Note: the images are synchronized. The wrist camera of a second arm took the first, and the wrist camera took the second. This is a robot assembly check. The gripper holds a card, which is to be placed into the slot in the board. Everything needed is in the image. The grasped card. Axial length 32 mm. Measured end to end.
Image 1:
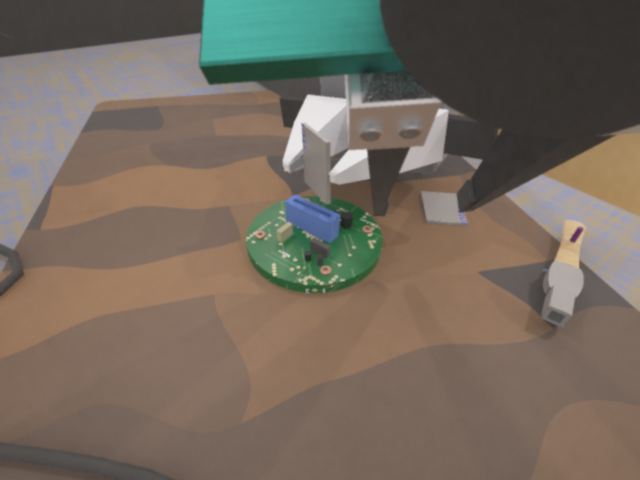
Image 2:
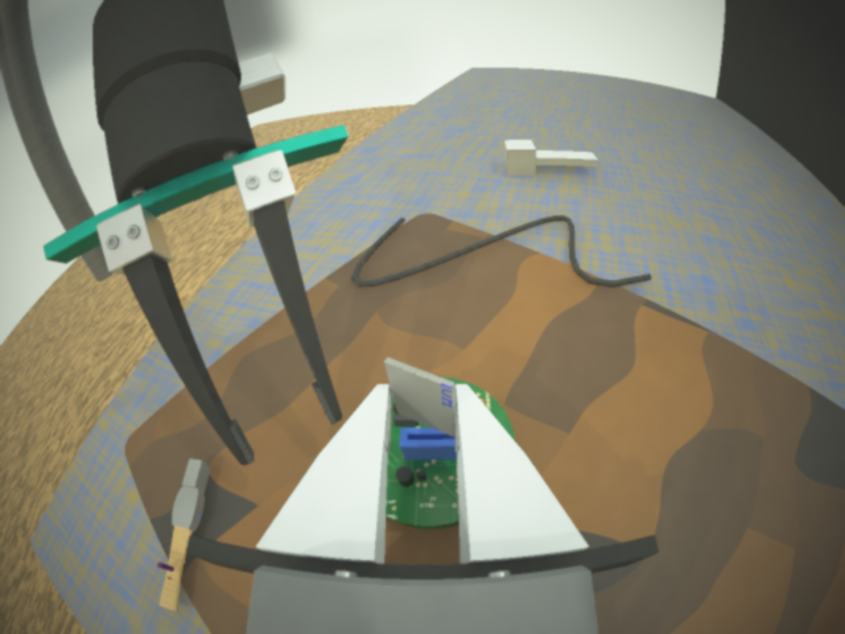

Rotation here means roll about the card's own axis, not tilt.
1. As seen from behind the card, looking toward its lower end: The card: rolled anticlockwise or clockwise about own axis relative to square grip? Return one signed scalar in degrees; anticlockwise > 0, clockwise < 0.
-28
